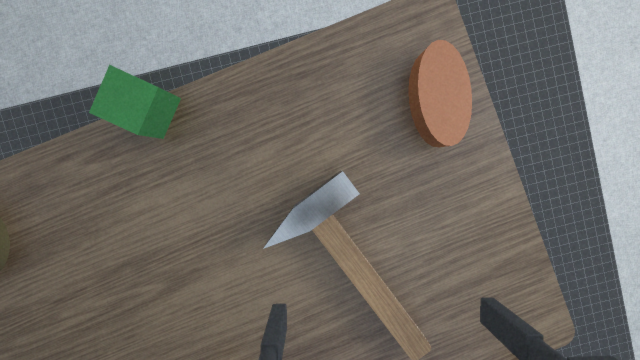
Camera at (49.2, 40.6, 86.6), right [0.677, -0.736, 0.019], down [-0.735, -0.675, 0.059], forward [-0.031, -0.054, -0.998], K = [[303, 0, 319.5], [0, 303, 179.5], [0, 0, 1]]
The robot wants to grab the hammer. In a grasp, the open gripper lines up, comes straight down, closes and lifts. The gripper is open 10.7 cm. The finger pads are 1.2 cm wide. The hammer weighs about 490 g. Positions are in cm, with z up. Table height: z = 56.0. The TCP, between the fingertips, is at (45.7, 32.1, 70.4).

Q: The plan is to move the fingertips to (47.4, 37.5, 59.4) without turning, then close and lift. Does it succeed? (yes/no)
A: no

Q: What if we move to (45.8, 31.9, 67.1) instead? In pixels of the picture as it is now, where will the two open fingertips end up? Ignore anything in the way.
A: (294, 290) and (456, 285)

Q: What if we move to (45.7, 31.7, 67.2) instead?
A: (295, 294) and (456, 289)

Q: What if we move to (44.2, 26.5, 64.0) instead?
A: (335, 334) and (472, 330)

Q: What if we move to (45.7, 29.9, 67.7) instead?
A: (316, 317) and (481, 312)

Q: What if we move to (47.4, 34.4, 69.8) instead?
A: (278, 262) and (466, 257)

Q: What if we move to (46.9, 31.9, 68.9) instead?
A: (306, 290) and (483, 285)

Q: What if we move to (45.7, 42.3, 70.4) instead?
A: (144, 191) and (345, 186)

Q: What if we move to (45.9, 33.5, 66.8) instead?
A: (278, 272) and (438, 267)
